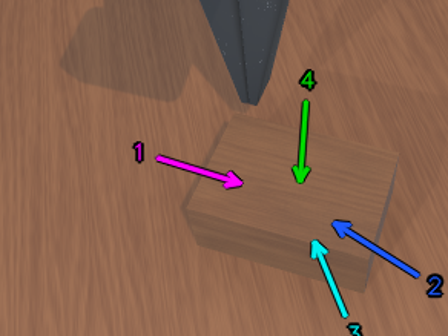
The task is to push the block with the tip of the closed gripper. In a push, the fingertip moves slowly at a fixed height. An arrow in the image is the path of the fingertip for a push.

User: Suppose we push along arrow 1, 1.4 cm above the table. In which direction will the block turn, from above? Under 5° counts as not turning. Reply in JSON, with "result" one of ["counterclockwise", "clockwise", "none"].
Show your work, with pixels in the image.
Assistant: The push goes from (158, 158) to (239, 183).
In the image, it goes mostly right.
The center of mass is at (296, 199).
The push's line passes through the center of mass.
Pushing right, through the center of mass, slides it with almost no turn.
Answer: {"result": "none"}
